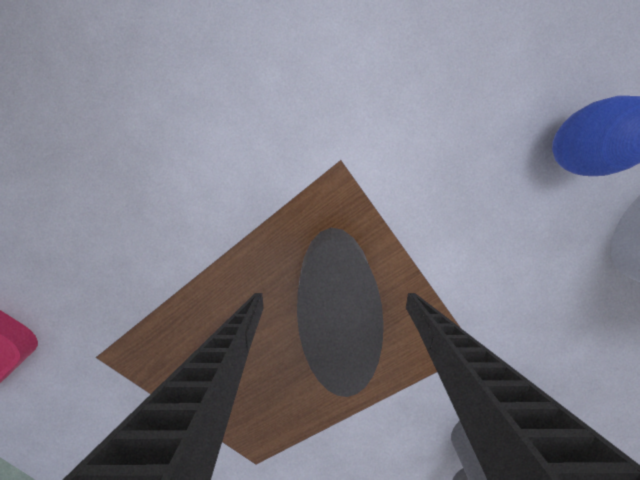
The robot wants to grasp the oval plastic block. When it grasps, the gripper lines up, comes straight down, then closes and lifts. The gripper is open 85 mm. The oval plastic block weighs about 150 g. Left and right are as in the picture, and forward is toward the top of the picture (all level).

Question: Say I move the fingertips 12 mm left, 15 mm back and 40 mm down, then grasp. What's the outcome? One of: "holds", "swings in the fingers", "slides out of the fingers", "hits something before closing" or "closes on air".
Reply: hits something before closing

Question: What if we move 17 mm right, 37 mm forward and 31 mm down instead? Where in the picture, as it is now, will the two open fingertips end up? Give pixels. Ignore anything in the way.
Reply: (293, 225) and (423, 225)

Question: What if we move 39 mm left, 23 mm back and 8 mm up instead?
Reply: (198, 340) and (341, 340)

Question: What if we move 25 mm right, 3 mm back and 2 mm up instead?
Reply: (306, 307) and (450, 307)

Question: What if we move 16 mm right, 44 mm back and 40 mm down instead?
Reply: (298, 315) and (402, 315)

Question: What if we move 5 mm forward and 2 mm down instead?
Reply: (263, 291) and (406, 291)

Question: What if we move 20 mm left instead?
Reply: (229, 299) and (372, 299)
